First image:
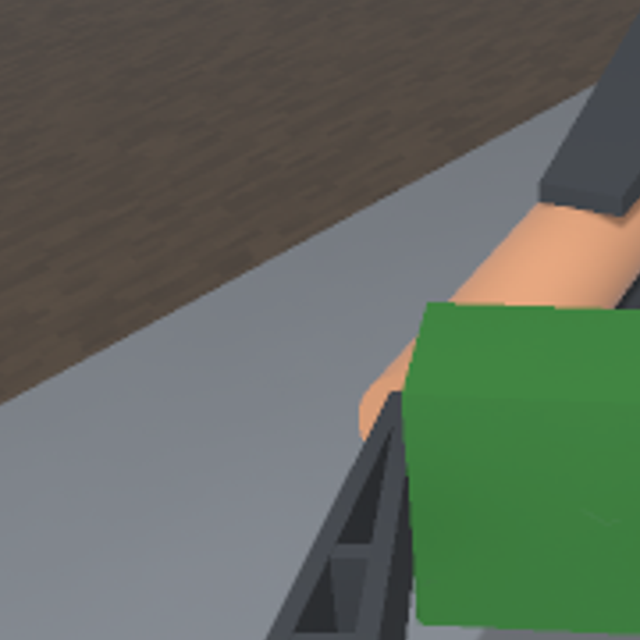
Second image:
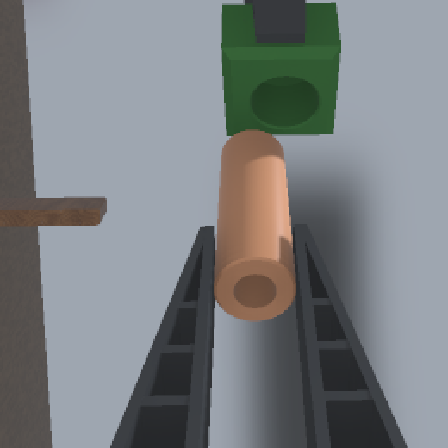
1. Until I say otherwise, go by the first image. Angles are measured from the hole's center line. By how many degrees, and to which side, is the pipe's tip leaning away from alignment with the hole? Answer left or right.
17.8 degrees, left
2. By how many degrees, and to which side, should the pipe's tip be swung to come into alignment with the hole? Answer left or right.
17.8 degrees, right
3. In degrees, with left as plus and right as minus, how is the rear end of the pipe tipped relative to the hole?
-17.8°
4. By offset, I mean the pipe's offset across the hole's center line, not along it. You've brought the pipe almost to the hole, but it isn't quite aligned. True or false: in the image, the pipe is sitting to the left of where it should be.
True
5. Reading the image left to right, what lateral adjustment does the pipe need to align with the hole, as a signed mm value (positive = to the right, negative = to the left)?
+13.0 mm
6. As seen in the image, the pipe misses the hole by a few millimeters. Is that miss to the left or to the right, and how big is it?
To the left, 13.0 mm
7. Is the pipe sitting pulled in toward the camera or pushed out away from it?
Pushed out away from the camera, 10.4 mm.
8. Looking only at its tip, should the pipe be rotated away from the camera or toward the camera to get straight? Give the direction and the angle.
Toward the camera, 3.8°
